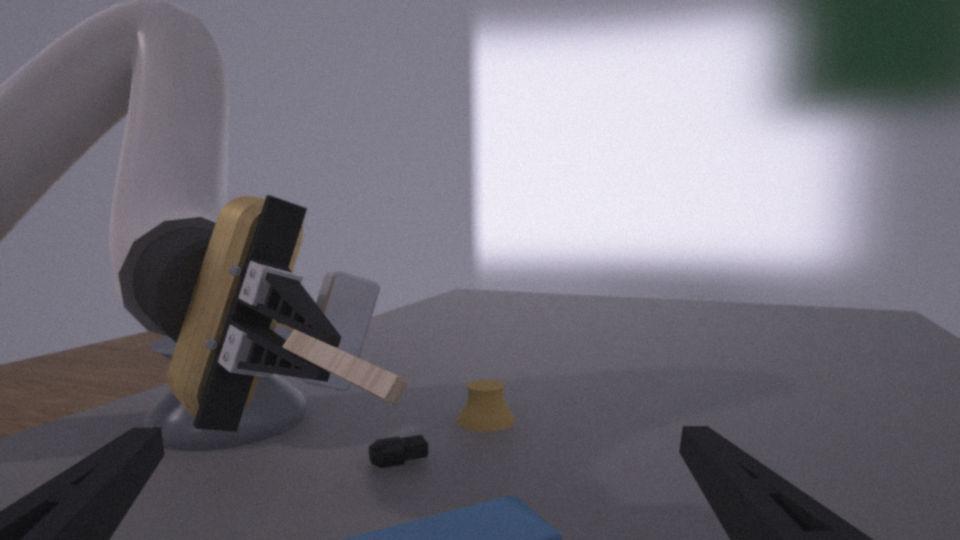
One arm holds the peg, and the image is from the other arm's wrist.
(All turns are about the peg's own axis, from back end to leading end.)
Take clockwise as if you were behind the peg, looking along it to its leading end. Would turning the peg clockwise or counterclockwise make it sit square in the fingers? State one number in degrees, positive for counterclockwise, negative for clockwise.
-19.6
